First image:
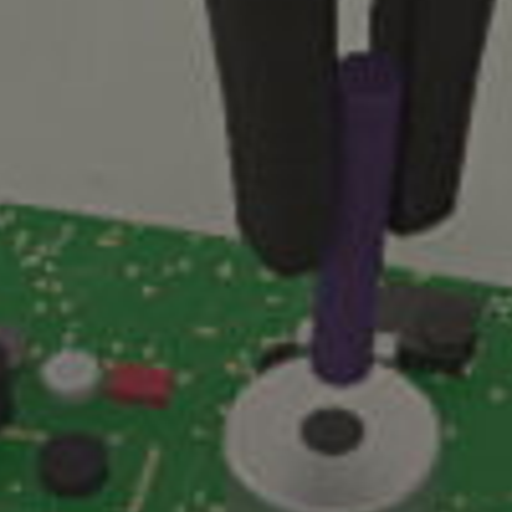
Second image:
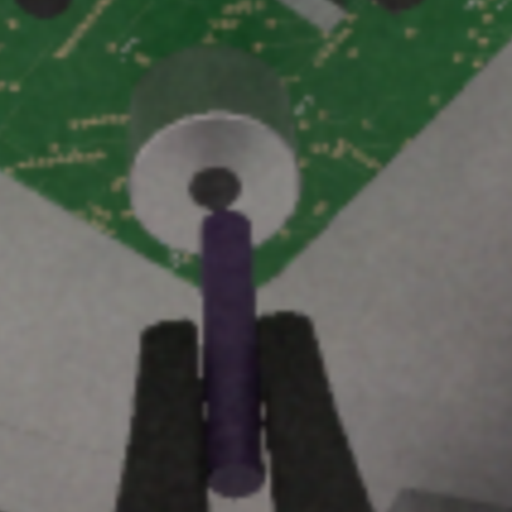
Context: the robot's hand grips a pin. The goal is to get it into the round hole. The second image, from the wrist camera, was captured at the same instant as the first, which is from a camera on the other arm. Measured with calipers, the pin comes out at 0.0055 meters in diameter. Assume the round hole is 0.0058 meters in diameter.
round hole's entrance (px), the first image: (332, 430)
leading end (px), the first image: (340, 364)
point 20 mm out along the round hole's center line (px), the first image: (336, 265)
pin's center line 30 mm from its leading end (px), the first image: (361, 125)
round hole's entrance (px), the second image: (215, 188)
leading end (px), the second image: (225, 226)
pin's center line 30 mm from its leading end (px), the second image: (233, 436)
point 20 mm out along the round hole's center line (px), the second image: (223, 297)
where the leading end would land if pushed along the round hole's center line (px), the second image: (222, 186)
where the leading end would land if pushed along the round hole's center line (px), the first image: (339, 426)
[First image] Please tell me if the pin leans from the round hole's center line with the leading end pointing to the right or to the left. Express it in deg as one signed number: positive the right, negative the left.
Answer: -1.8
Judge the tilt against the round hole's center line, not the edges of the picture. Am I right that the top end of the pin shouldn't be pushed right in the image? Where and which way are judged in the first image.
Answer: Yes
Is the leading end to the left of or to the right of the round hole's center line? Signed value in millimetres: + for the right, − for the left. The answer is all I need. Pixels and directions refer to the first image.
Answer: +0.6
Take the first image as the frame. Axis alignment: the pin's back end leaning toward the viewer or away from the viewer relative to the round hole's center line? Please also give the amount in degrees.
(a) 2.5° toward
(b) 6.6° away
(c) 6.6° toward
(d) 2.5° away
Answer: c
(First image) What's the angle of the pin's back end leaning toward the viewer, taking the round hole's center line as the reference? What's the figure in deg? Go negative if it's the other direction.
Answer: +6.6
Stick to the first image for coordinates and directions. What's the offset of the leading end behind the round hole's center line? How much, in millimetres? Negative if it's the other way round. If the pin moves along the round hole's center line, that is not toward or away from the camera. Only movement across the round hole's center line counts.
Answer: +0.6
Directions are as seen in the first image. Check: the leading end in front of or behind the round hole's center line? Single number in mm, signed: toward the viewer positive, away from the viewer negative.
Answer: -0.6
